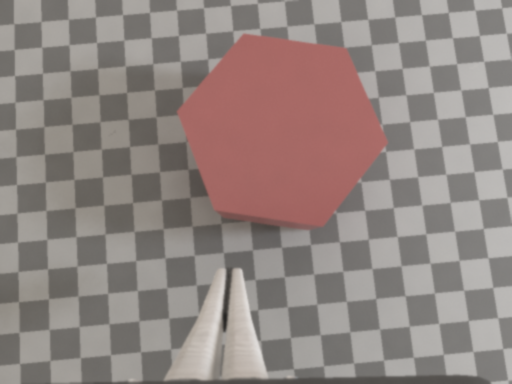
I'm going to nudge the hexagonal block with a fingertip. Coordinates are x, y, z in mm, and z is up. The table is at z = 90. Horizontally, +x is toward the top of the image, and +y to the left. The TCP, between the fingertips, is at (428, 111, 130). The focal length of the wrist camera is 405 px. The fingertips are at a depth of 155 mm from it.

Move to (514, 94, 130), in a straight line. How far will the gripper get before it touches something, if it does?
About 21 mm

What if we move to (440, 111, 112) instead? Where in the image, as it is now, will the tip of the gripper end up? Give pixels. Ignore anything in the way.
(232, 243)

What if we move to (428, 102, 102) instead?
(255, 269)

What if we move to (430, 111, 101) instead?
(233, 265)

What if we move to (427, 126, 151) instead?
(182, 283)

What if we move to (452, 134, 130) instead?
(173, 212)
